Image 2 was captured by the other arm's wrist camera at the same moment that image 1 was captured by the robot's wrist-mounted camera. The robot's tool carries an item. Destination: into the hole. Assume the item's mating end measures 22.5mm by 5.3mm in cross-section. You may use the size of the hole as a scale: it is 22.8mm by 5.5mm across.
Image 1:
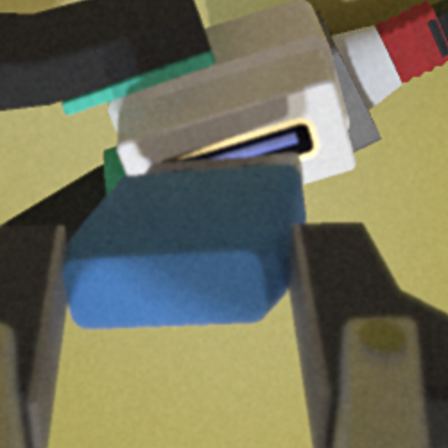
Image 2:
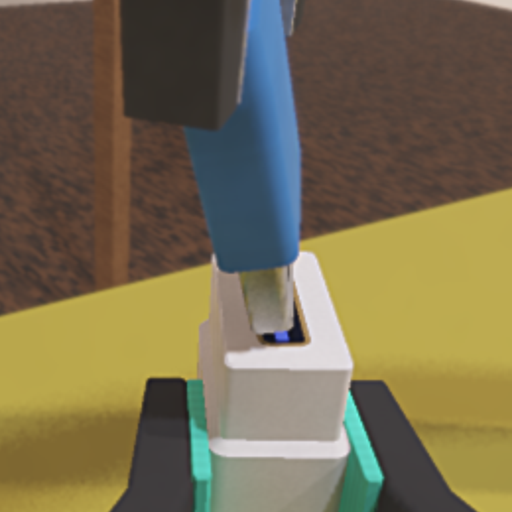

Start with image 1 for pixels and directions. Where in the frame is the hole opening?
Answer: [238, 158]

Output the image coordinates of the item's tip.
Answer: [225, 175]

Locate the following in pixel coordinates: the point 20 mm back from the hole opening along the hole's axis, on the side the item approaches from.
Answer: [253, 233]

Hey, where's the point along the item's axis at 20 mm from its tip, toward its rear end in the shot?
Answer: [196, 228]

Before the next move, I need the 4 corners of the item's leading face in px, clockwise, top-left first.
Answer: [147, 163], [300, 151], [305, 186], [152, 197]

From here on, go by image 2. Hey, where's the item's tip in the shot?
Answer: [274, 275]

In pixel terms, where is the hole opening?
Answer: [275, 301]

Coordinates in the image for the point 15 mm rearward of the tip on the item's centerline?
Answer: [256, 179]

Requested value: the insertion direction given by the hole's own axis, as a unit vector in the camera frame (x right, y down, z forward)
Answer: [-0.01, 0.82, 0.57]

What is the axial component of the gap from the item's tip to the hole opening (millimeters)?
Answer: 5.1 mm

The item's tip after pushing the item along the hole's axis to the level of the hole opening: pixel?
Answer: [270, 309]

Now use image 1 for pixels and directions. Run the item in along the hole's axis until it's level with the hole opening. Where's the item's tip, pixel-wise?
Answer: [222, 157]

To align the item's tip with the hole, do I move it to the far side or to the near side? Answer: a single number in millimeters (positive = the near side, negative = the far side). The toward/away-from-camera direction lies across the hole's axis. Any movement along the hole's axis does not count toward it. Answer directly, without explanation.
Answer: -0.6

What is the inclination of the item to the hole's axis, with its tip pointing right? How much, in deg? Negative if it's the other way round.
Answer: 13

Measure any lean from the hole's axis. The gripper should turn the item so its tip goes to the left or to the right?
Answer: So the tip goes to the left.

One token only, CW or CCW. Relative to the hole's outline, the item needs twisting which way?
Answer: CCW

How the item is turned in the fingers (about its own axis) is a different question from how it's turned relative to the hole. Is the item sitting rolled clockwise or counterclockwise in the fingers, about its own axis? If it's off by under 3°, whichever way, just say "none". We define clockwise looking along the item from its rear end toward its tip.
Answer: Counterclockwise

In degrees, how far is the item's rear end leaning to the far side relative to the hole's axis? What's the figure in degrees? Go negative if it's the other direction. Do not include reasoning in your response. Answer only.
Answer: -13
